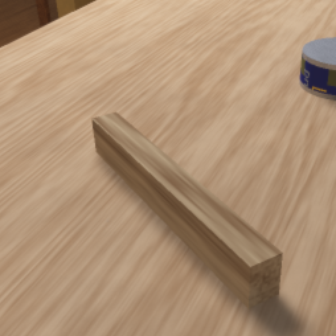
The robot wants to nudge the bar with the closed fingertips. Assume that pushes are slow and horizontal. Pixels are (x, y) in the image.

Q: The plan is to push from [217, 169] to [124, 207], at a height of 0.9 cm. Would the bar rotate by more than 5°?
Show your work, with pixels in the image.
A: In the image, it goes mostly left.
The center of mass is at [169, 192]. Projected to the push's height, it's at [170, 200].
The push's line passes above the center of mass.
Pushing left, above the center of mass, turns it counterclockwise.
Answer: Yes.
